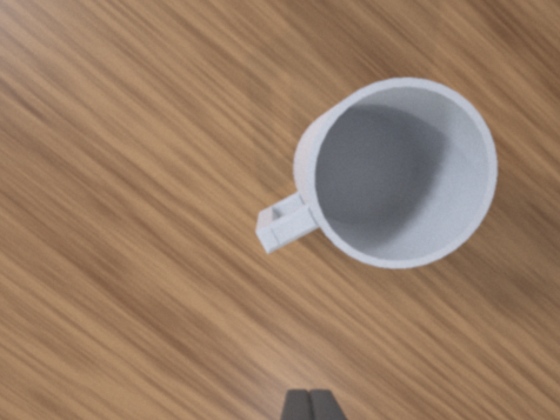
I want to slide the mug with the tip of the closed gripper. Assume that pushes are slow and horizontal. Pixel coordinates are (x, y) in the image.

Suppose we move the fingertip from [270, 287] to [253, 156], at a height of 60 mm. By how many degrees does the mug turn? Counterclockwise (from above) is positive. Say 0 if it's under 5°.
-39
